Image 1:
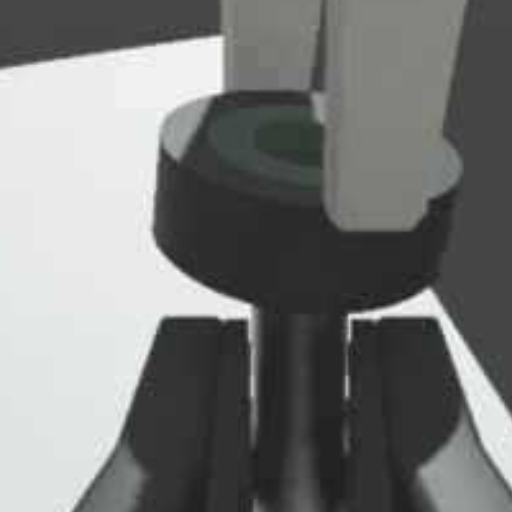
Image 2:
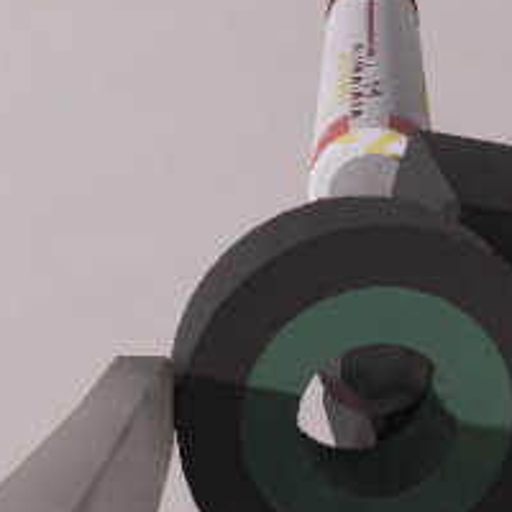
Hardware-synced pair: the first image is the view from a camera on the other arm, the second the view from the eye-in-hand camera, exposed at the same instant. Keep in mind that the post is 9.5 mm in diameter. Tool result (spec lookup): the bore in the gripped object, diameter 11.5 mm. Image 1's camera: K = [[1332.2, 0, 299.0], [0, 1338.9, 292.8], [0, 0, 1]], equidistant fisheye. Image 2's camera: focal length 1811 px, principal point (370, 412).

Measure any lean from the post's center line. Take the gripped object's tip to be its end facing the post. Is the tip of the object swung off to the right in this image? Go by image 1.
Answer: No.
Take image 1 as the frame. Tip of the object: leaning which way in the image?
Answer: Left
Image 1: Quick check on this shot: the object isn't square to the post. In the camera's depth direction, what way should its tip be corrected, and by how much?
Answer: Toward the camera, 8°
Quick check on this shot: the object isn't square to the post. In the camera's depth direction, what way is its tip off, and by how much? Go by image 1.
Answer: Away from the camera, 8°
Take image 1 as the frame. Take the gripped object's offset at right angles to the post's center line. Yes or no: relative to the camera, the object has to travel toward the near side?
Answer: Yes
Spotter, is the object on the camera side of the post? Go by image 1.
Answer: No
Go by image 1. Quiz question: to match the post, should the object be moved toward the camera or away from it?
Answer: Toward it
